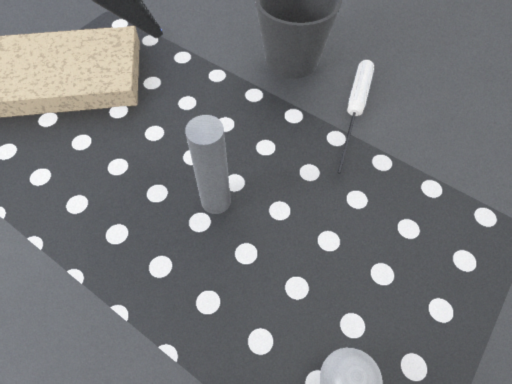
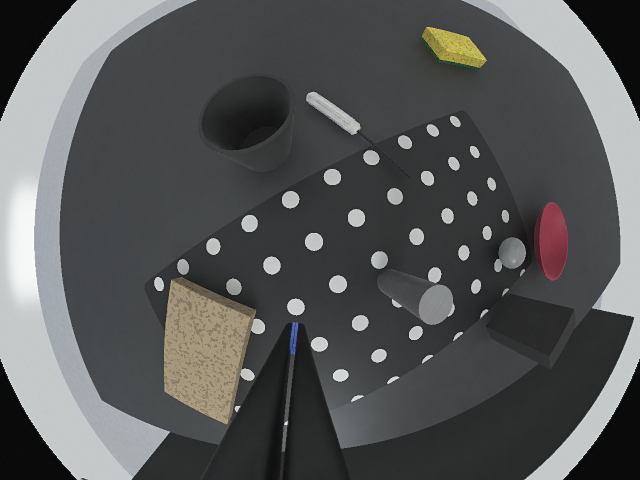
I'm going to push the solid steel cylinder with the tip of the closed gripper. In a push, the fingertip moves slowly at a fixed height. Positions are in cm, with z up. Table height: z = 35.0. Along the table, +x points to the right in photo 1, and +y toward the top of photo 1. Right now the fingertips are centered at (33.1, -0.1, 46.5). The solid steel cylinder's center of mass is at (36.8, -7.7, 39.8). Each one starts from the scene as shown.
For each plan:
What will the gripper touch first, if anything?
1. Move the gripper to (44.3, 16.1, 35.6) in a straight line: The cup
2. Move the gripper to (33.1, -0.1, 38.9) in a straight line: Nothing
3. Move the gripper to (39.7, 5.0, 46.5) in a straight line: Nothing
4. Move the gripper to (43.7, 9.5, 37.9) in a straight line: The cup
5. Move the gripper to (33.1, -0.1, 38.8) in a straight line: Nothing
